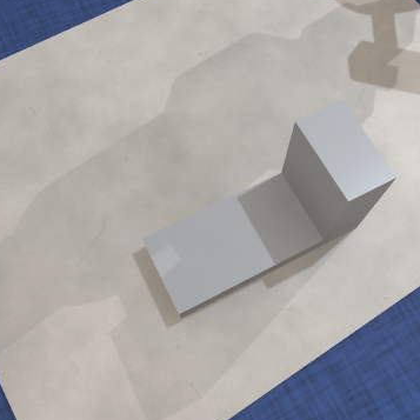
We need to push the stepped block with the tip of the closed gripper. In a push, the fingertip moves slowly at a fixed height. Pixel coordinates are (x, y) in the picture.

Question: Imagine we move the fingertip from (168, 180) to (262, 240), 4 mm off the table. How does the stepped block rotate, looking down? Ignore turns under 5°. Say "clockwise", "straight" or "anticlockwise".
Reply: anticlockwise
